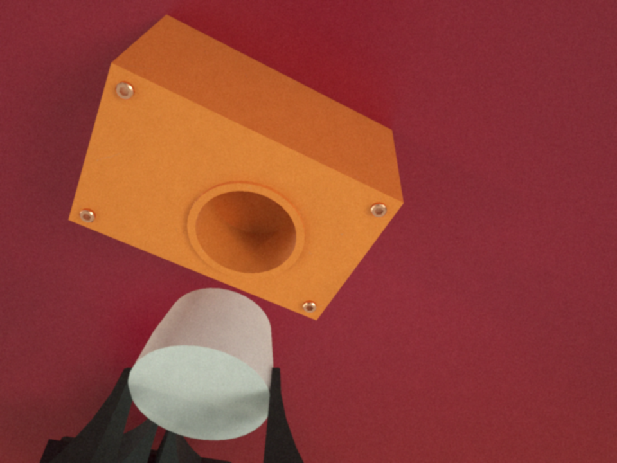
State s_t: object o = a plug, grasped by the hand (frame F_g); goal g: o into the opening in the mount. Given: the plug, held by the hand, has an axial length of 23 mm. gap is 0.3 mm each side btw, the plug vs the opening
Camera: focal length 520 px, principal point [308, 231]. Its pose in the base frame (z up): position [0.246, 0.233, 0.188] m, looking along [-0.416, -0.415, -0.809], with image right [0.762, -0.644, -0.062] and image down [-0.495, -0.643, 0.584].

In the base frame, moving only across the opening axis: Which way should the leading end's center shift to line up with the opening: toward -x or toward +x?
+x
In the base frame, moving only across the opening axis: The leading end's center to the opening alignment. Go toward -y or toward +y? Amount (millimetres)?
+y, 3.4 mm
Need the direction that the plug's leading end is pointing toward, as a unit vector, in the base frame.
[-0.02, -0.03, -1.00]
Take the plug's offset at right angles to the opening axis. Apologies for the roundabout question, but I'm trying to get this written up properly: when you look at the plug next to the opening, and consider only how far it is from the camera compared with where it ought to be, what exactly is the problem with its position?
It's too far from the camera
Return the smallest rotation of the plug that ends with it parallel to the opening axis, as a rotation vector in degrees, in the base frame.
[2, -1, 0]
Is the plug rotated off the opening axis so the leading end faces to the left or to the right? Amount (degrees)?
right, 1°
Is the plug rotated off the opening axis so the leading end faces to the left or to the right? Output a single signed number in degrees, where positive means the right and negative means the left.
+1
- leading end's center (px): [220, 327]
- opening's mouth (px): [245, 234]
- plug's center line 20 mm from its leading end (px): [202, 386]
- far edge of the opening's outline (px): [235, 271]
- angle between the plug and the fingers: 4°
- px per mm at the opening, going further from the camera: 2.5
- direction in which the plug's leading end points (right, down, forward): [0.07, -0.56, 0.83]
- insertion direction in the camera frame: [0.06, -0.58, 0.81]
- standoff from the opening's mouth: 35.5 mm
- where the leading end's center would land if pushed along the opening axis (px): [241, 248]
